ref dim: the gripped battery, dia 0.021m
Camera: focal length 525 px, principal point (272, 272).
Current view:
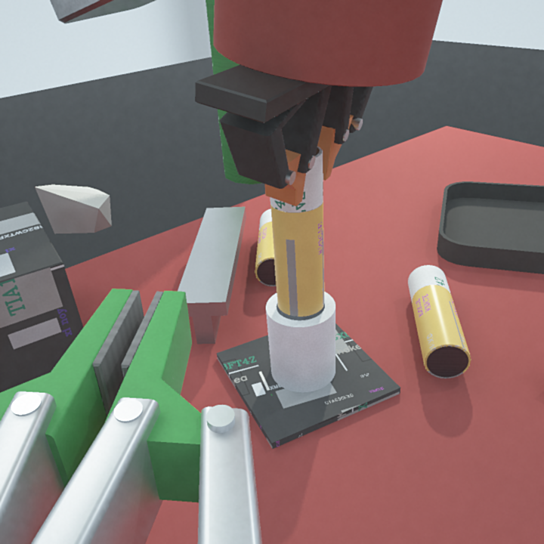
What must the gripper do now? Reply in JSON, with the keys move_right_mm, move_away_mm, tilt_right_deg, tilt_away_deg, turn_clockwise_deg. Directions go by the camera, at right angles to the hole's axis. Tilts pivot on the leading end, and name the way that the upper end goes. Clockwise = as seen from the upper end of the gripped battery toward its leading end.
{"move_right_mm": -0.3, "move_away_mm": 0.1, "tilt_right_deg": 0, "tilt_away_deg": 0, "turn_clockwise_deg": 0}
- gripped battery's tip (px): (301, 303)
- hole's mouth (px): (300, 305)
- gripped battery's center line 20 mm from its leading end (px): (299, 264)
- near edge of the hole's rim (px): (301, 320)
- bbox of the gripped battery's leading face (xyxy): [277, 290, 324, 317]
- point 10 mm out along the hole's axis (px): (299, 287)
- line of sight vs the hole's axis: 55°
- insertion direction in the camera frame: [0.06, 0.85, 0.52]
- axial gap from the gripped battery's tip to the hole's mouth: 2 mm
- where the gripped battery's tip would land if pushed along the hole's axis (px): (301, 306)
